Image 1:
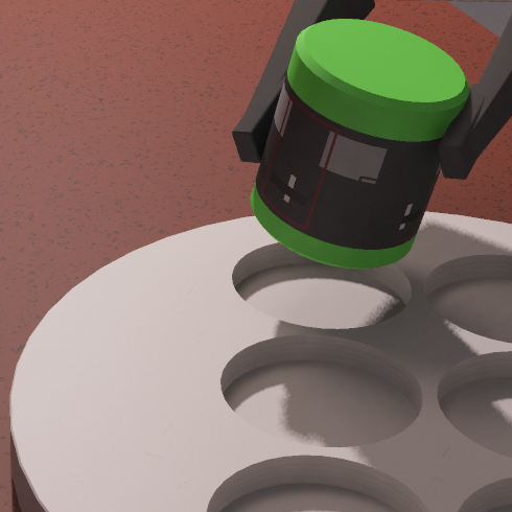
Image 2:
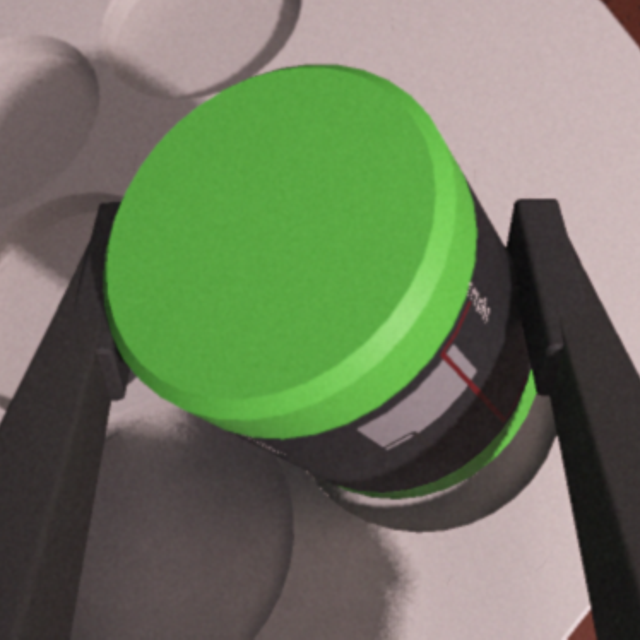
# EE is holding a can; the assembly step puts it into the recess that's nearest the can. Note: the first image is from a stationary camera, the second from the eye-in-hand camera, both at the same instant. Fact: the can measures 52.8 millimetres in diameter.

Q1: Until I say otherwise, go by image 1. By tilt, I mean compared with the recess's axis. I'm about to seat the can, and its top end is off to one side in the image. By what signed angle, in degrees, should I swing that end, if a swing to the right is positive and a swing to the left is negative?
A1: -11°

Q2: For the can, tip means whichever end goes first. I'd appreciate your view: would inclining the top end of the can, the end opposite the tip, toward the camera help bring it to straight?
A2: No

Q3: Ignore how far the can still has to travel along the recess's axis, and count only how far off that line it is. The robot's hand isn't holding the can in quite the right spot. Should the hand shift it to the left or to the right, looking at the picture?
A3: It should shift it to the left.
